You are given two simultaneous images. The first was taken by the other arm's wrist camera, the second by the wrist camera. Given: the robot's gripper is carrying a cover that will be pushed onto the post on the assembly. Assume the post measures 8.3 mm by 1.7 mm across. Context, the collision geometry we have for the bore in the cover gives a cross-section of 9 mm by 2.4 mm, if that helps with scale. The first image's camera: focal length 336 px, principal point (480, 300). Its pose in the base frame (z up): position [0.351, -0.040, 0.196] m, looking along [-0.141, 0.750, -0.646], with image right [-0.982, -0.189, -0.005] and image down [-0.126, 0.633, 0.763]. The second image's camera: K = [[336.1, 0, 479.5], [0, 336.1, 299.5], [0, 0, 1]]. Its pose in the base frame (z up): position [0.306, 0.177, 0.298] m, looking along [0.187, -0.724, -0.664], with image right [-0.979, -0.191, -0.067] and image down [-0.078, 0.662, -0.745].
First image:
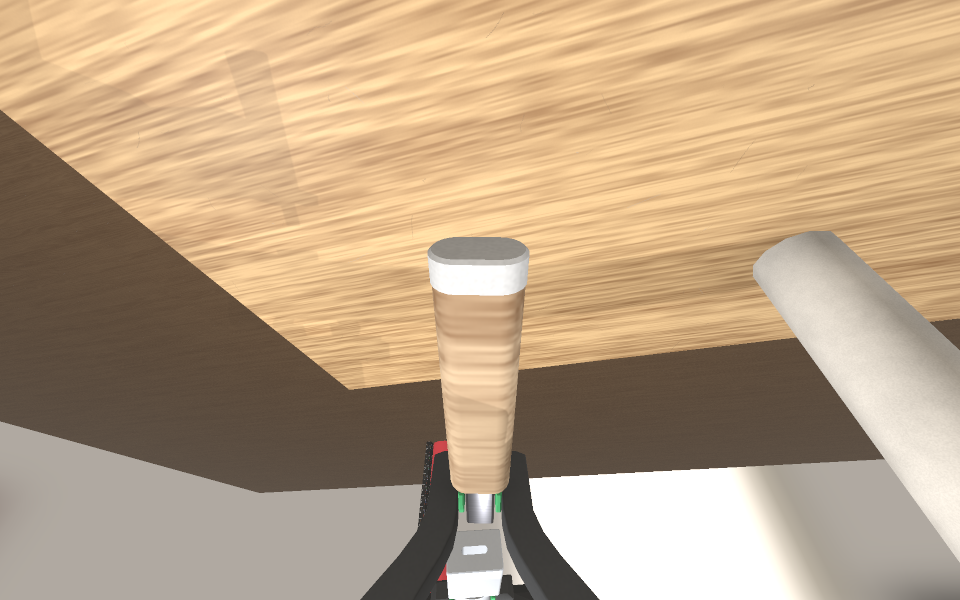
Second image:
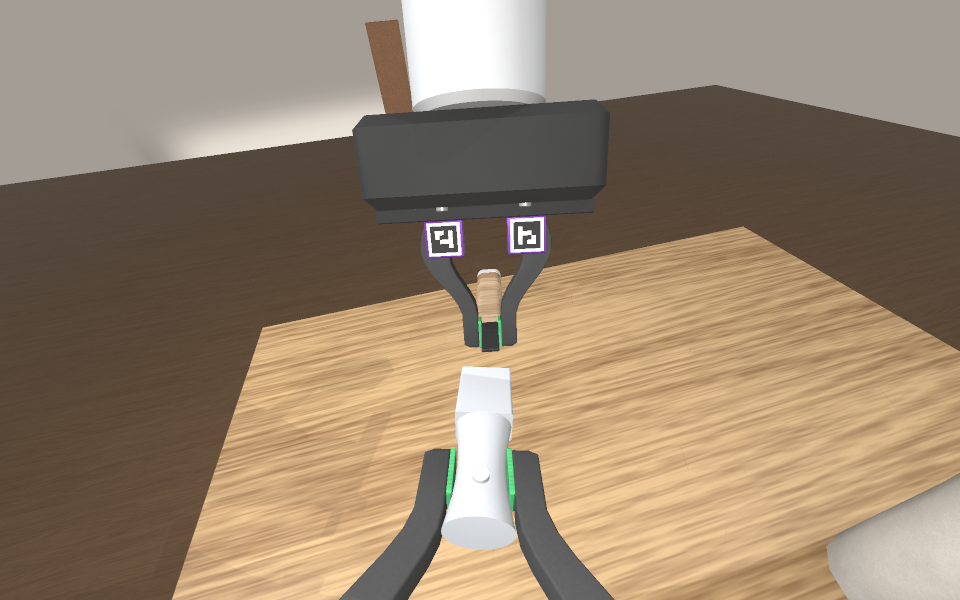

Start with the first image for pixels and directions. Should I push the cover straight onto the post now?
Not yet. Twist the cover 5 degrees anticlockwise, as seen from its rear end. Move the cover 2.1 mm to the right. Then slide it straight on.
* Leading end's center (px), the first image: (474, 550)
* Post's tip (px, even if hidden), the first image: (480, 520)
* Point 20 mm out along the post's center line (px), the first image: (480, 548)
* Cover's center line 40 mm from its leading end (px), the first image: (472, 591)
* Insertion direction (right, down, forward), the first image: [0.00, -0.83, -0.56]
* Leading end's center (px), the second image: (485, 379)
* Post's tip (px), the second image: (490, 350)
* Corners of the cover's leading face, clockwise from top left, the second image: (461, 365), (510, 367), (509, 392), (462, 390)
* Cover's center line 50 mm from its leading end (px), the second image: (480, 502)
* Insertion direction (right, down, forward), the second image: [0.02, -0.44, 0.90]
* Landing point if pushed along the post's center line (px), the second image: (485, 350)
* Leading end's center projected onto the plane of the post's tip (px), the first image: (473, 522)
